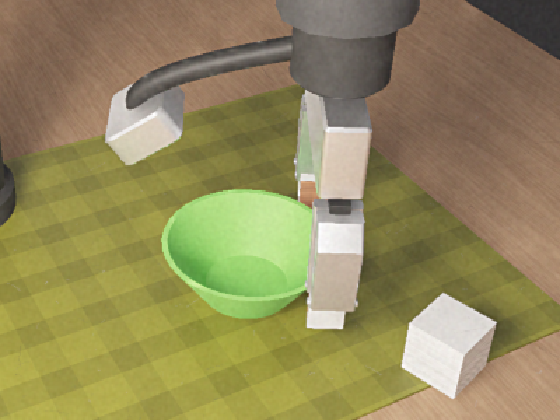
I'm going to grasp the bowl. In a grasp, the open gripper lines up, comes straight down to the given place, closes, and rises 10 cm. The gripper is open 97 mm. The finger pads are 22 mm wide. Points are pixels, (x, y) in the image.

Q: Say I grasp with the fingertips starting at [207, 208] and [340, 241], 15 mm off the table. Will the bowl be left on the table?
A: Yes.
